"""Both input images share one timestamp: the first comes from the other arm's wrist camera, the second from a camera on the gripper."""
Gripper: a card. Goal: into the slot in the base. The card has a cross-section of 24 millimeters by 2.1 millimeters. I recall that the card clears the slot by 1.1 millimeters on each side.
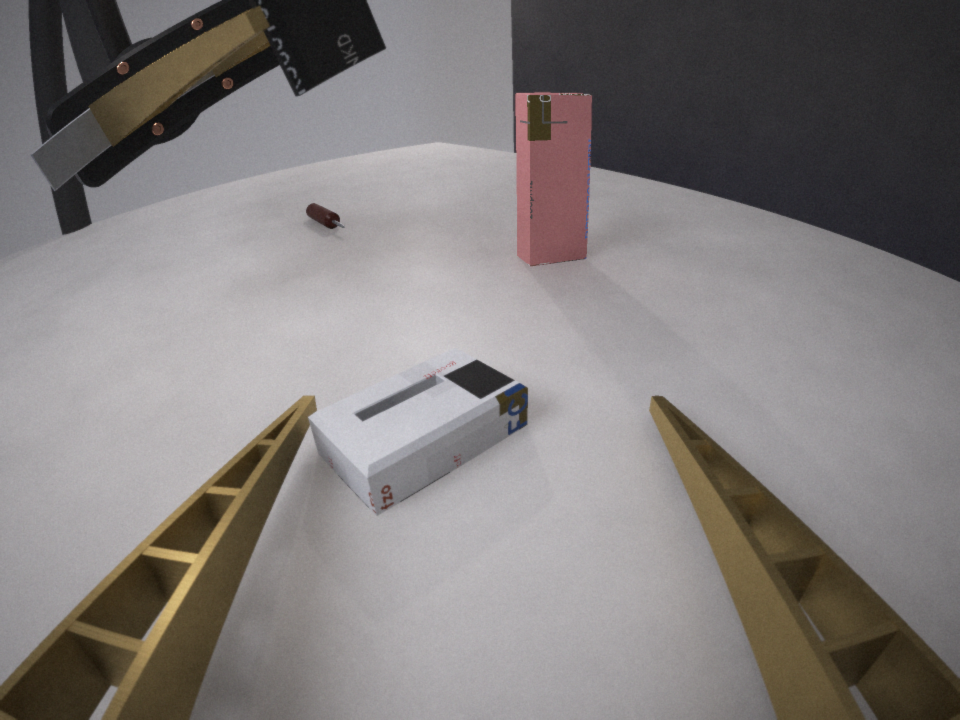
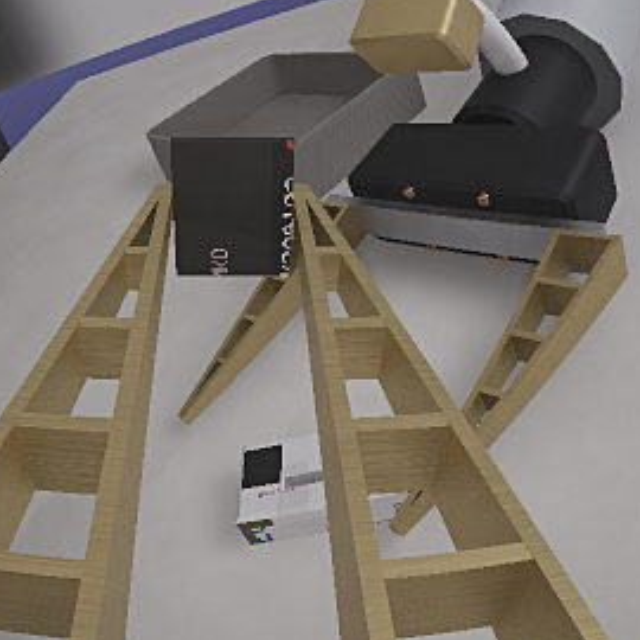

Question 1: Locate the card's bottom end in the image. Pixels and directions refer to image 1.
x=342, y=70
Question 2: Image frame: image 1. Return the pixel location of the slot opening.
x=401, y=396
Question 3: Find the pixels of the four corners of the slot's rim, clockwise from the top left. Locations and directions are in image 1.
x=354, y=413, x=435, y=373, x=445, y=379, x=362, y=420
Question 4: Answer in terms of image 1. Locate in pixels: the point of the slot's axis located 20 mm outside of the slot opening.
x=391, y=327
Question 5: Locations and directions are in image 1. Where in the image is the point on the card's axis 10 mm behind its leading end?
x=324, y=30
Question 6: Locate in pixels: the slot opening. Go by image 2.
x=326, y=474
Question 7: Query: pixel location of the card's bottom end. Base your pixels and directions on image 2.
x=232, y=274
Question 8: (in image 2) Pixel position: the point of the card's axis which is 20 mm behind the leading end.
x=232, y=193
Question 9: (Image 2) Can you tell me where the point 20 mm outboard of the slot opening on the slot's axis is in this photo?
x=306, y=432
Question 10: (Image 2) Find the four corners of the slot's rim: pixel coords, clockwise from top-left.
x=283, y=476, x=369, y=458, x=371, y=470, x=283, y=488
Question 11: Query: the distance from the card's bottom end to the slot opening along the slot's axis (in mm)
80.5
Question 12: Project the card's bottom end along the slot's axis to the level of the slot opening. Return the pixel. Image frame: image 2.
x=334, y=488
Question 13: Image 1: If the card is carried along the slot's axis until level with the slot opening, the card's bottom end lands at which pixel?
x=381, y=389
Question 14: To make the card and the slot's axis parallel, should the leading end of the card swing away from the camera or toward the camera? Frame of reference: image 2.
toward
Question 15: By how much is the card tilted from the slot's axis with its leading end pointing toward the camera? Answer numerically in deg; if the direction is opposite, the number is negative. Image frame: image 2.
-6.9
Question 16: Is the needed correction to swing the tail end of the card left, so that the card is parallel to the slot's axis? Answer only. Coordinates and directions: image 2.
yes
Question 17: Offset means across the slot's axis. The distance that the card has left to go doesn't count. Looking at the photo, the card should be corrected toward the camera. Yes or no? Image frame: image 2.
No
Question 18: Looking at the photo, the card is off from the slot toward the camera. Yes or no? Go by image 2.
Yes
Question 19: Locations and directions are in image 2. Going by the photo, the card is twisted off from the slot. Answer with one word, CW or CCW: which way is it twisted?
CCW
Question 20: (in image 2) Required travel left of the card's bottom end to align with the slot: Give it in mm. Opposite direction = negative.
0.2
